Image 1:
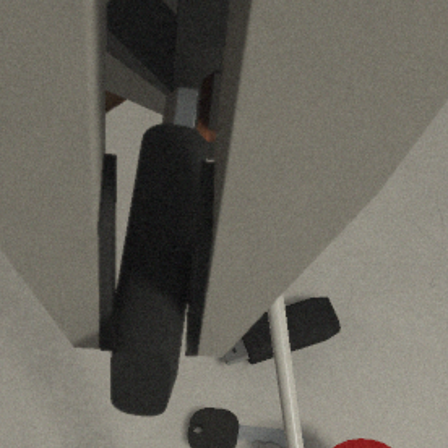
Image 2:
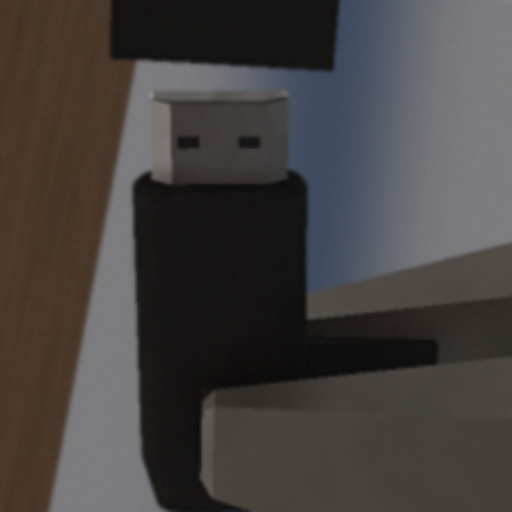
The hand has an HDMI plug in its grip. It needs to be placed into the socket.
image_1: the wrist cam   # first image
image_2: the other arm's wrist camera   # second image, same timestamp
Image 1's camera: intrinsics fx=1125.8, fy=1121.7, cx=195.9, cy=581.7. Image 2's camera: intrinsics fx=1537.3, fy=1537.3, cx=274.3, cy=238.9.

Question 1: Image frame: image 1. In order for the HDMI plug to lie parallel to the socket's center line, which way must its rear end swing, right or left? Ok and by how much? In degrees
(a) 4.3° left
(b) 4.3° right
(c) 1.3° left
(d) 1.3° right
b
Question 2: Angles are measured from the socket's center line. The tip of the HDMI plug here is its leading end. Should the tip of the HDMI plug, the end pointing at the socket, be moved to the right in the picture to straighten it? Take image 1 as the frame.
No
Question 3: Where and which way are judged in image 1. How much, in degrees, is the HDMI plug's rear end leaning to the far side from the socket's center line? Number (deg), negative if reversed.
-3.8
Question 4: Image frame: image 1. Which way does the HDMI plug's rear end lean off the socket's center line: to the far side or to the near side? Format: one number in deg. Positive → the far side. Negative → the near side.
-3.8
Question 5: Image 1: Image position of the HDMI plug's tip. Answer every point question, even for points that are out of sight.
x=179, y=124
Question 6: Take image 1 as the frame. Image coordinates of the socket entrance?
x=215, y=107
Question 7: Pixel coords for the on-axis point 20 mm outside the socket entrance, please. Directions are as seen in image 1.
x=212, y=216
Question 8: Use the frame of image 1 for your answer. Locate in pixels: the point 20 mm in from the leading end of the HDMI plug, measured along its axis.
x=163, y=228
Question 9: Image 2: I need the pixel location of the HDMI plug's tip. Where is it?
x=218, y=95
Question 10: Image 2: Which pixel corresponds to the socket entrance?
x=223, y=45
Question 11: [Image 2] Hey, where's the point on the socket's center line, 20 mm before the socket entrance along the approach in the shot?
x=213, y=220
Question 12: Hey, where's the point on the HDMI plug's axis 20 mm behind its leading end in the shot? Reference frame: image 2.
x=221, y=277
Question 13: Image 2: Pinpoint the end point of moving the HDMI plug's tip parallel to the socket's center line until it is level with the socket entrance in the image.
x=220, y=61
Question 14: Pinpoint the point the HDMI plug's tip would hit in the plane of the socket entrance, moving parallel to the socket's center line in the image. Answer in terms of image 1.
x=180, y=105
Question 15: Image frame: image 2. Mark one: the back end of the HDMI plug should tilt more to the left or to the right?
left
